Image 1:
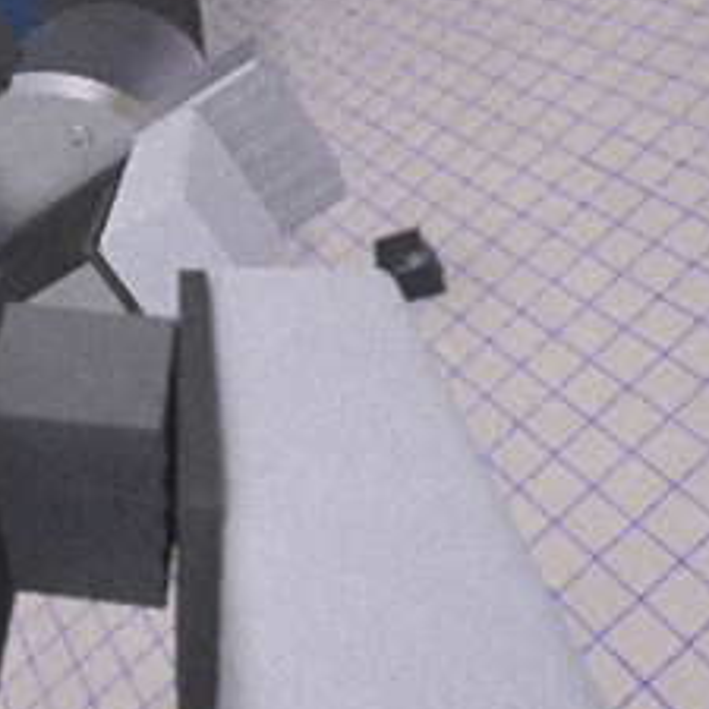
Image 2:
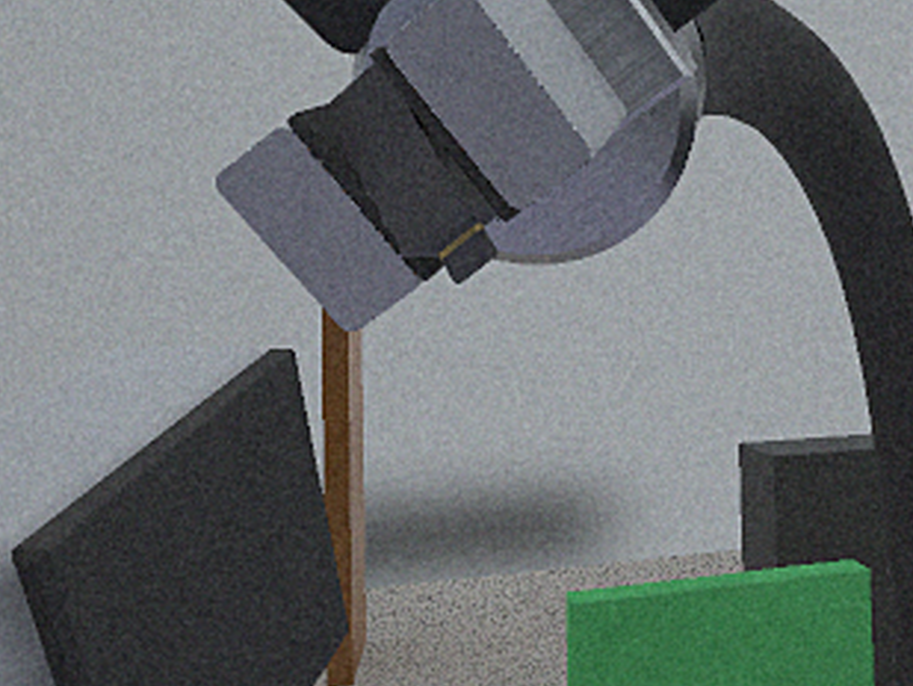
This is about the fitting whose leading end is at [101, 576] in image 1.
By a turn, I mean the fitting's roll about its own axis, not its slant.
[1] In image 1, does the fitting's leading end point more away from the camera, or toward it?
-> Away

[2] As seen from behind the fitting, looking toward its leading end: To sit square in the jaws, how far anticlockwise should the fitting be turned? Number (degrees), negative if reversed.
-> 6
